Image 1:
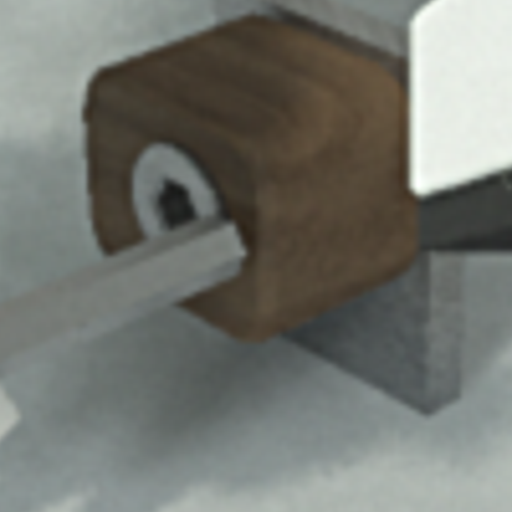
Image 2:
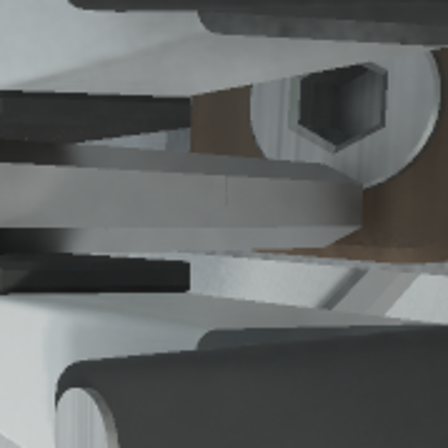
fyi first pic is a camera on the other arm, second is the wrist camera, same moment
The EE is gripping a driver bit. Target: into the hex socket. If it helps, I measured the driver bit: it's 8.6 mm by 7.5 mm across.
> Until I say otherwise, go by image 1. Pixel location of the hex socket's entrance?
x=175, y=212
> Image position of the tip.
x=226, y=242
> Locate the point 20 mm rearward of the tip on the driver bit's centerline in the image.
x=107, y=294
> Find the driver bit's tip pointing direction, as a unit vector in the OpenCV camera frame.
[0.76, -0.38, 0.52]
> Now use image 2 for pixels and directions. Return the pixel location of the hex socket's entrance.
x=336, y=100
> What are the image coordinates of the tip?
x=326, y=205
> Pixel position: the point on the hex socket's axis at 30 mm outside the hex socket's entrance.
x=179, y=73
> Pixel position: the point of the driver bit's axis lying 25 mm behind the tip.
x=199, y=202
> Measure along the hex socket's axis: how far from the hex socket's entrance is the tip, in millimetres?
0 mm
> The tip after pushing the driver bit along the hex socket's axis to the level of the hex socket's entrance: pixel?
x=326, y=205
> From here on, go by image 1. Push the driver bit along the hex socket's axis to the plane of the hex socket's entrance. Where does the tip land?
x=227, y=242
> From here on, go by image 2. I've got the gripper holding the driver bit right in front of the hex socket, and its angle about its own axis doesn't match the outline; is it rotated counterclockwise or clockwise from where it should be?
It's rotated 3° counterclockwise from where it should be.
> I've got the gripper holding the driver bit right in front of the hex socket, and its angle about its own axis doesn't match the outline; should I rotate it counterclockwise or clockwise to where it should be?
Rotate it 3° clockwise.
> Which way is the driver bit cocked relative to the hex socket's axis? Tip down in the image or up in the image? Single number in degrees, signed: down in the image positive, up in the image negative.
0
